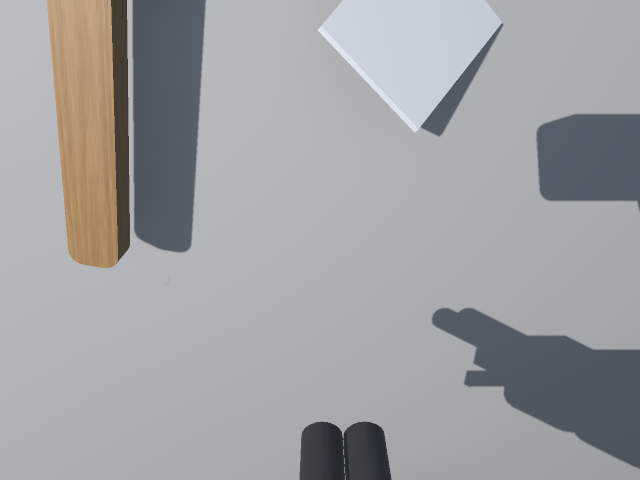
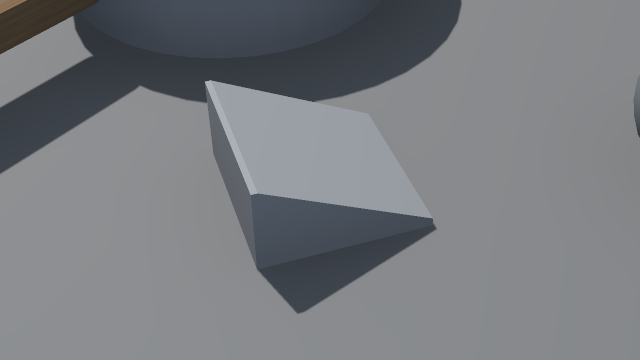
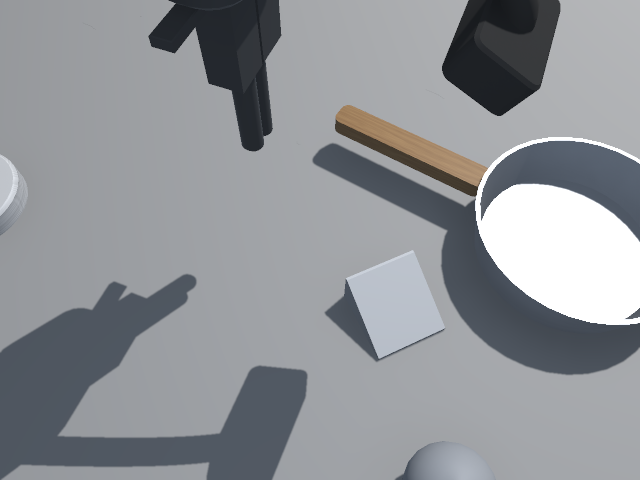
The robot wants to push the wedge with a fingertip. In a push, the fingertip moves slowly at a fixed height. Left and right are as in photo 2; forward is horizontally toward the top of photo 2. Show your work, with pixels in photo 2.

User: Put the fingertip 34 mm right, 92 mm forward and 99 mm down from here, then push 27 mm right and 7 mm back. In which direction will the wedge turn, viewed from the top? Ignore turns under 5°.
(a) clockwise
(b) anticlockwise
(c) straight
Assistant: Center of mass: [294, 169]
Path: [164, 138] to [247, 152]
Looking along the push, its line passes 4 mm right of the center of mass.
That leaves almost no lever to turn it.
Answer: c
